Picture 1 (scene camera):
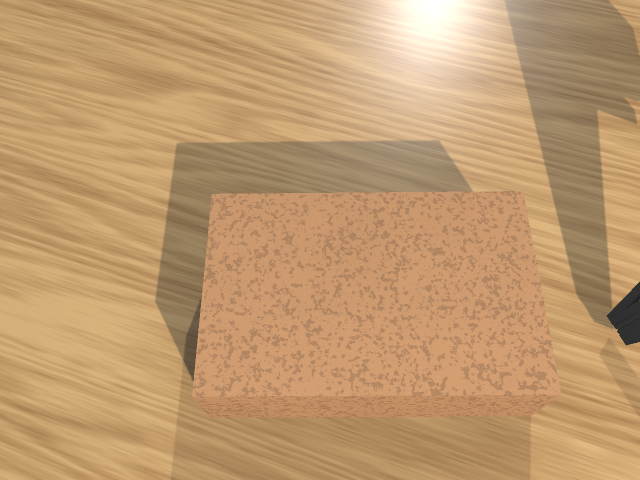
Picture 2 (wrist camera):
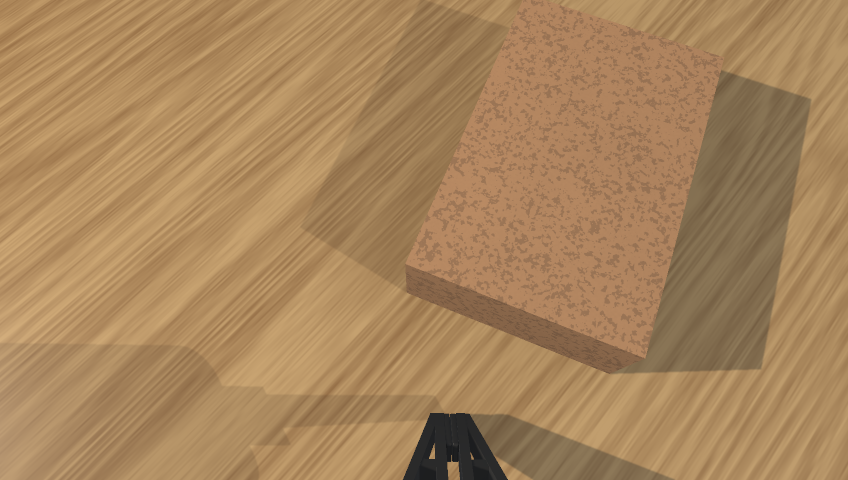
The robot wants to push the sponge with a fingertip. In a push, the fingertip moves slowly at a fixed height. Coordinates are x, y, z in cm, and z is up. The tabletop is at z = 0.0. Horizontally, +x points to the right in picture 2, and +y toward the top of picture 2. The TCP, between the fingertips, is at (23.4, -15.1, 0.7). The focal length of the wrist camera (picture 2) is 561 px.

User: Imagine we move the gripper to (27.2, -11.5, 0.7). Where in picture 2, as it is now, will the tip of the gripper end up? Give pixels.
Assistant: (562, 306)

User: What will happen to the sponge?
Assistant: It slides, and turns counterclockwise by about 10° (seen from above).

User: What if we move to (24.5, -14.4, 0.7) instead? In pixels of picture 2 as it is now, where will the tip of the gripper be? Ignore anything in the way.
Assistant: (482, 396)

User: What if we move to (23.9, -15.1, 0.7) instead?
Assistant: (464, 422)

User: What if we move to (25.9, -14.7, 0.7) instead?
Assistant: (530, 409)
